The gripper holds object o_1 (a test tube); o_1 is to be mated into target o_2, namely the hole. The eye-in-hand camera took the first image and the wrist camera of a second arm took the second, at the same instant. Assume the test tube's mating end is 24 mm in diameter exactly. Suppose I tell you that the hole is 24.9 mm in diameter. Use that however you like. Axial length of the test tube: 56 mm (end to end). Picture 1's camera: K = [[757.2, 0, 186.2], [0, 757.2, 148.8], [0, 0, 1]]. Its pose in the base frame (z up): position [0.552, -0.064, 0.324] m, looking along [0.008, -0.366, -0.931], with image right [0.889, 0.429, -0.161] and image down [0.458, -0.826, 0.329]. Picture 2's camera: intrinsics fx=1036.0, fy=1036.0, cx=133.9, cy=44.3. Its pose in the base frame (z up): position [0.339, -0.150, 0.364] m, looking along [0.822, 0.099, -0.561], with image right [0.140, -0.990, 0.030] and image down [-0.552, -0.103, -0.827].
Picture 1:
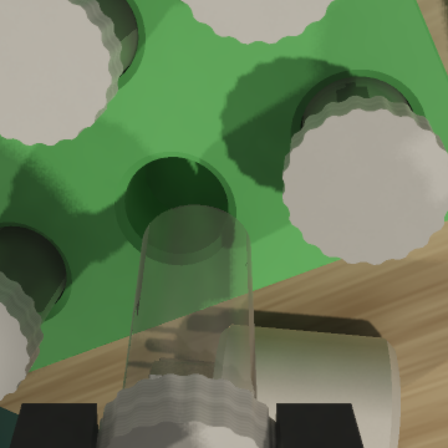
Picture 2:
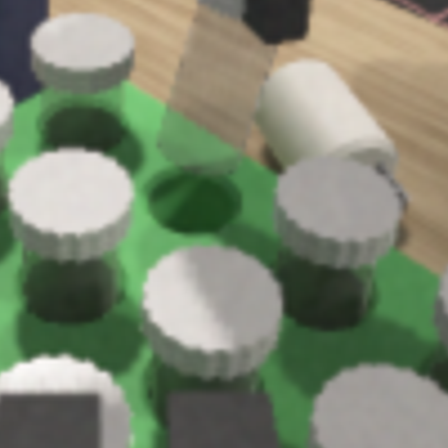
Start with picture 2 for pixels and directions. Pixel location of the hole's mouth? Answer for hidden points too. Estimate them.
(191, 198)
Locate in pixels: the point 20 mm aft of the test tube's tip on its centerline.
(216, 93)
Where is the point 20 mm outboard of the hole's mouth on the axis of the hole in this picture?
(195, 143)
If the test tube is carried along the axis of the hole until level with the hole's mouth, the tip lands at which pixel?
(194, 181)
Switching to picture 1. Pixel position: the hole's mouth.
(174, 209)
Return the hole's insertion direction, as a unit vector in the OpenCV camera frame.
[0.16, -0.33, 0.93]
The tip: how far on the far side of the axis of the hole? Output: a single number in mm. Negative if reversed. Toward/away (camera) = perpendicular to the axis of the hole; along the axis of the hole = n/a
1.1
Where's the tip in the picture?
(196, 244)
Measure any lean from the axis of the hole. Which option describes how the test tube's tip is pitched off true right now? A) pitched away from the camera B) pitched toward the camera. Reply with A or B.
B
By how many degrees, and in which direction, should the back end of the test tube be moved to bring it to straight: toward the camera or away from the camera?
13°, toward the camera
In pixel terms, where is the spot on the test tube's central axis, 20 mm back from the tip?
(193, 311)
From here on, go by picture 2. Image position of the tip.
(196, 155)
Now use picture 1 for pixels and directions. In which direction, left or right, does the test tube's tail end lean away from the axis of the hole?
Right
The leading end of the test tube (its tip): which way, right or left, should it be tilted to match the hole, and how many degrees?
Right, 11°
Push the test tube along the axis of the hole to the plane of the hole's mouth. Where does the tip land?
(202, 225)
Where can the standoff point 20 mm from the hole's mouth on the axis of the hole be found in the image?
(157, 248)
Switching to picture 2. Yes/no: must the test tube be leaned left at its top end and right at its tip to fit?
yes
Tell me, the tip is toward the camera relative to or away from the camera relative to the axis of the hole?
Away
